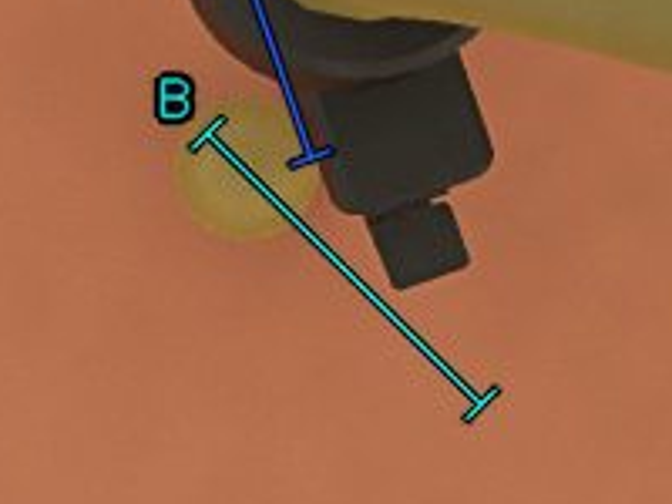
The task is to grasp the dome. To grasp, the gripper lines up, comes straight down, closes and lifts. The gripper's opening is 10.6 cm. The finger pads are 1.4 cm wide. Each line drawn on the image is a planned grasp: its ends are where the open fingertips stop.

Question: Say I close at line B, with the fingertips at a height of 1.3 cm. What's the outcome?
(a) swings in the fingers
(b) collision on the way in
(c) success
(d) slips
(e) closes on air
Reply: b
